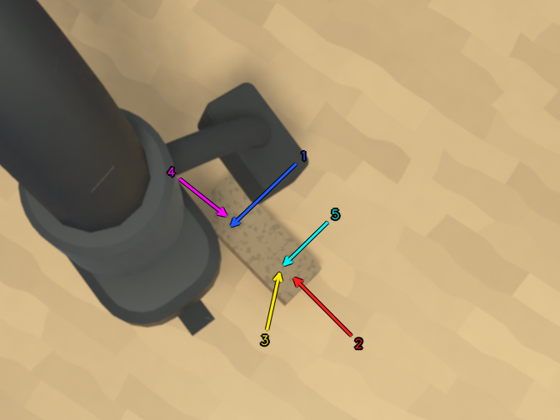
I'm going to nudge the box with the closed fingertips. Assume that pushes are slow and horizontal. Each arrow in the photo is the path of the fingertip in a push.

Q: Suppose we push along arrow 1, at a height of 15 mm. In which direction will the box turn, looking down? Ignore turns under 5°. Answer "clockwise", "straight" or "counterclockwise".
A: counterclockwise
